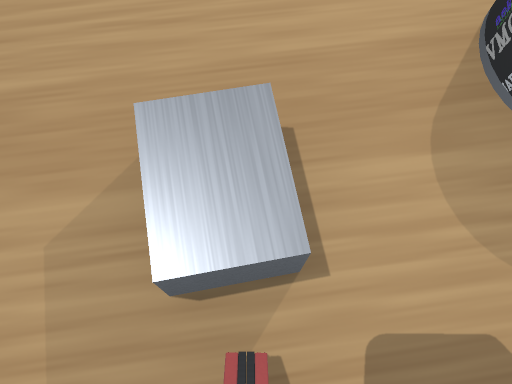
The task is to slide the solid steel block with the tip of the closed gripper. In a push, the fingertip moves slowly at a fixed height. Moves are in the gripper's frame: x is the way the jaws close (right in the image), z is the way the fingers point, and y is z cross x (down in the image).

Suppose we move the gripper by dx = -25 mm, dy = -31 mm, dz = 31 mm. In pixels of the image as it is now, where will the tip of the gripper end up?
(172, 219)

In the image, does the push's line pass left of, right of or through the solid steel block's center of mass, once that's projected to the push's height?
Left of it

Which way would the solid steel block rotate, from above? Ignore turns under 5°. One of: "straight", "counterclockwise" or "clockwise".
clockwise
